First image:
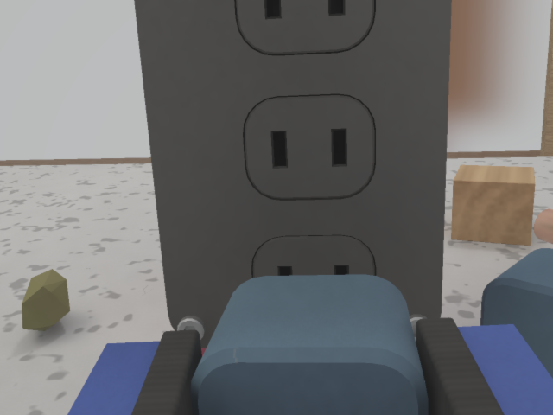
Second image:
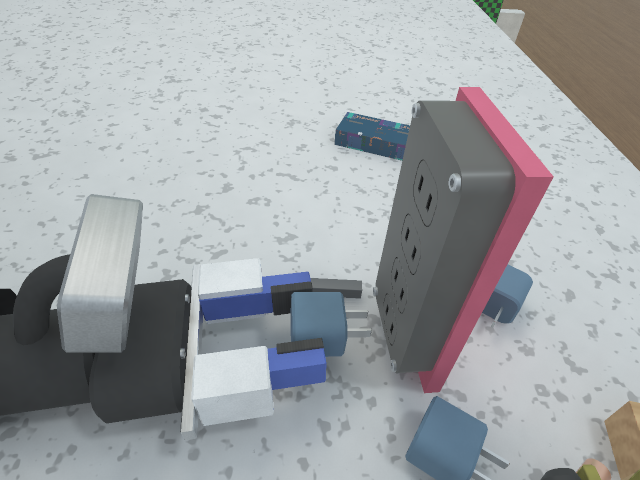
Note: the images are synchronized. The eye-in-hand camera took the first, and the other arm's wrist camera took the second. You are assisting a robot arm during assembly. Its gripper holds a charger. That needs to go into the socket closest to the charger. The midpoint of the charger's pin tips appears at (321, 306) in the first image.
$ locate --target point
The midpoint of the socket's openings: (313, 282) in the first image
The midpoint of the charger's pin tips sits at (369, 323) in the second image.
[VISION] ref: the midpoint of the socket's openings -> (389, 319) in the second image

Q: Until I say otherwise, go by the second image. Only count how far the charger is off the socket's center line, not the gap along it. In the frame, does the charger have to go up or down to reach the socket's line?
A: It has to go up in the frame.

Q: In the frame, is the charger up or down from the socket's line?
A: It's down from the line in the frame.

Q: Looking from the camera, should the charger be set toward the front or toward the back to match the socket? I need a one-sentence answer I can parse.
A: It should be set toward the back.

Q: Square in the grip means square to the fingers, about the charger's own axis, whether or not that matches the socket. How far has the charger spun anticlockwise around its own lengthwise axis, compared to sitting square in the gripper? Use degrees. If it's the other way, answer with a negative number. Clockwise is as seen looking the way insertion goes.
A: 0
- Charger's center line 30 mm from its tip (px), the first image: (313, 385)
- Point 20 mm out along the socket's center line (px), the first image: (311, 323)
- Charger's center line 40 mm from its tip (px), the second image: (298, 324)
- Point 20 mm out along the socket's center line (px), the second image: (355, 321)
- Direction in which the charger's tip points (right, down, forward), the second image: [0.99, 0.01, 0.11]
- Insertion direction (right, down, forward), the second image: [0.99, -0.03, 0.12]
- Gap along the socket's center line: 12 mm
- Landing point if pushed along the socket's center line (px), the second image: (389, 322)
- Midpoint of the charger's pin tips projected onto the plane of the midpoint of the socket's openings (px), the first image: (321, 283)
